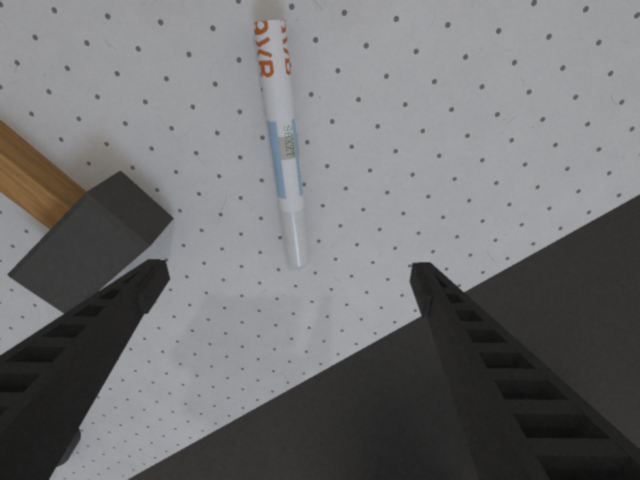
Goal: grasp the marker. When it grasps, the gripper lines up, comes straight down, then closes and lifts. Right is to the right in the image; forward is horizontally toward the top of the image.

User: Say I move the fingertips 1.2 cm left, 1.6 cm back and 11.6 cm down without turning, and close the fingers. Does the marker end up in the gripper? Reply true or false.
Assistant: true

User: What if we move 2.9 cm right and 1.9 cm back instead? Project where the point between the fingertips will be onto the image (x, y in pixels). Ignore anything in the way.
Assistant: (380, 319)

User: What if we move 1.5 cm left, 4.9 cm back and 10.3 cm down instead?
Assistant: (283, 242)

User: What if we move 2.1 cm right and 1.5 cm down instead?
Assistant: (354, 245)

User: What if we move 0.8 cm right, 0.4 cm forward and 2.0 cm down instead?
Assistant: (316, 229)

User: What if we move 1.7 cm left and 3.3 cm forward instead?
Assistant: (220, 165)

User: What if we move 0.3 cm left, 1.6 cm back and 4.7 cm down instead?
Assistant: (292, 240)

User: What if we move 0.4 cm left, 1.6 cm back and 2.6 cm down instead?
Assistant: (286, 267)

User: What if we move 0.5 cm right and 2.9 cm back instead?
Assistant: (307, 341)
